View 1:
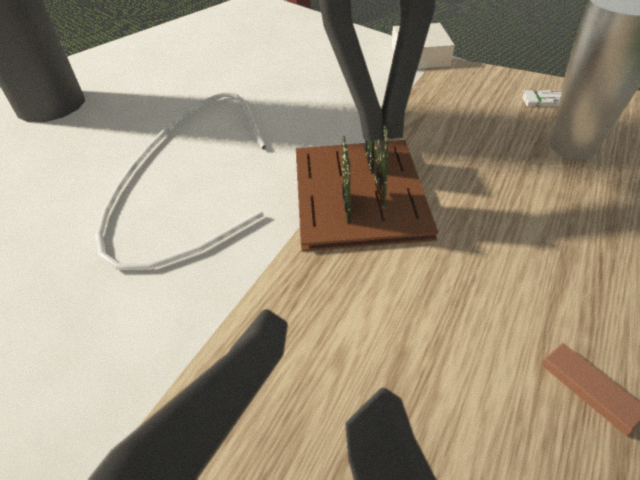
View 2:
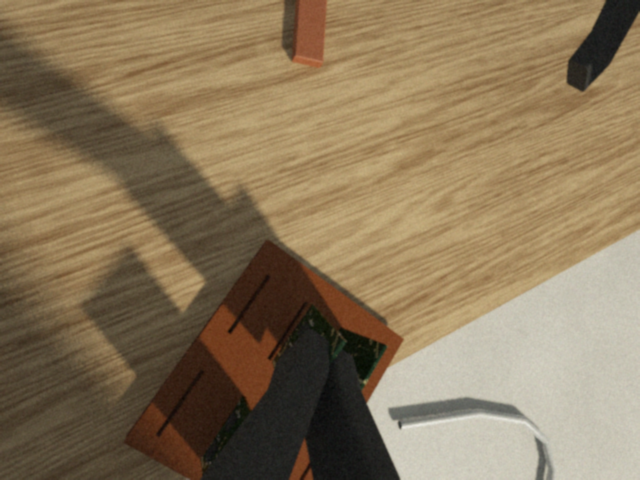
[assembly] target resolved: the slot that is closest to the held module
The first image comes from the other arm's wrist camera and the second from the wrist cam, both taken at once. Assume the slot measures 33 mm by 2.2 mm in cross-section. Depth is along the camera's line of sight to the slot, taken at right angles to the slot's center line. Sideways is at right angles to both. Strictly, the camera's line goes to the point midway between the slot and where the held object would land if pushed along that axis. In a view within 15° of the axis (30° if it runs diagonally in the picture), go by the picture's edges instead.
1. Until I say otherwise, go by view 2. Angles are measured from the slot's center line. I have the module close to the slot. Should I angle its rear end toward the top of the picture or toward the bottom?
Top
